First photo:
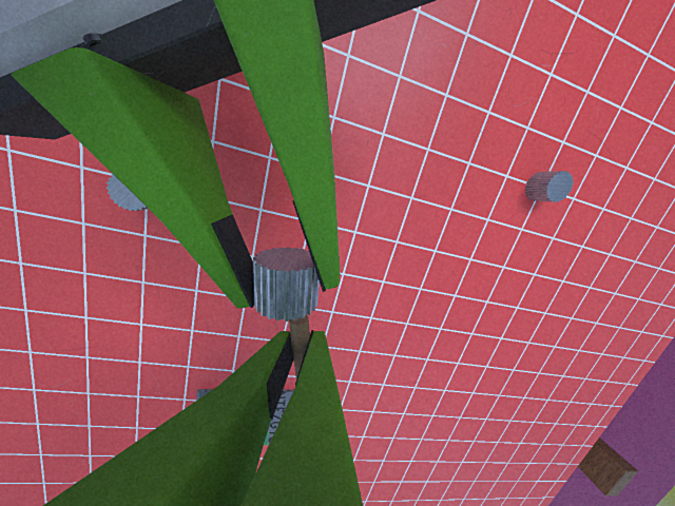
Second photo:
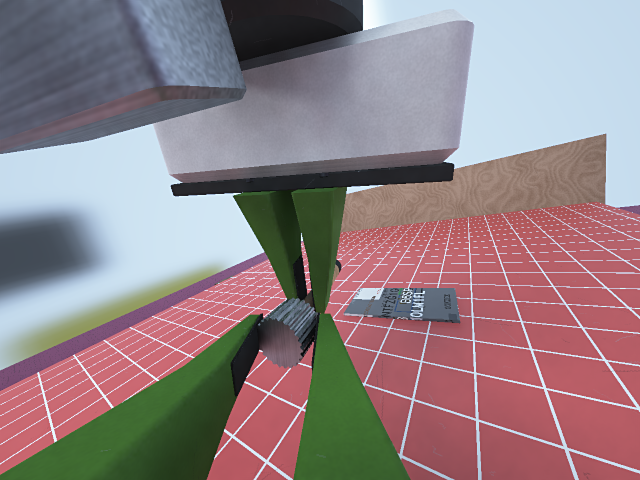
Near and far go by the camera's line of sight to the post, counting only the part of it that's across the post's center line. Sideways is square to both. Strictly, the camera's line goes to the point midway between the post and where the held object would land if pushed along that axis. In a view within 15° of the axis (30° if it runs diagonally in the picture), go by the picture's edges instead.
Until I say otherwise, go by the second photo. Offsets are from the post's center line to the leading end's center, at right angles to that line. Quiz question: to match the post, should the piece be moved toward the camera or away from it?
Away from it

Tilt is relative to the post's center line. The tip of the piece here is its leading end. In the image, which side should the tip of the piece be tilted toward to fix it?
Left

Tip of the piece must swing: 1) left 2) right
1

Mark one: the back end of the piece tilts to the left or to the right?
left

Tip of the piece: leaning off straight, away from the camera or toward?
Toward
